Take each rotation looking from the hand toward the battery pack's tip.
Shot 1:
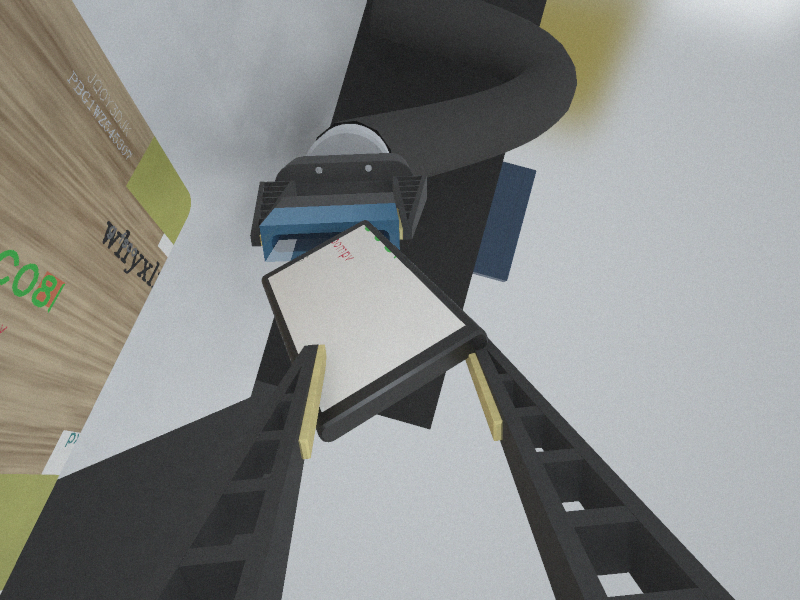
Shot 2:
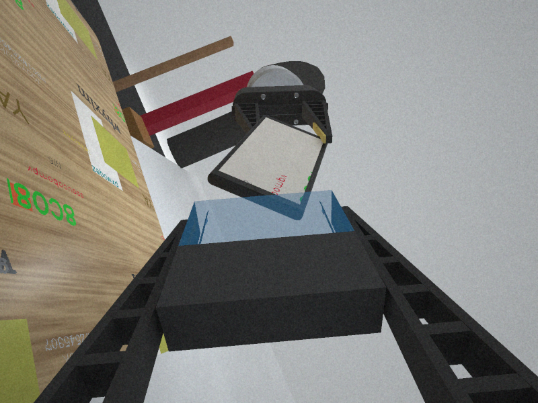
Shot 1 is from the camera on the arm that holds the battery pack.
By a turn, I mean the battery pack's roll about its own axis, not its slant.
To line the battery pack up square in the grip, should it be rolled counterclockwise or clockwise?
Clockwise
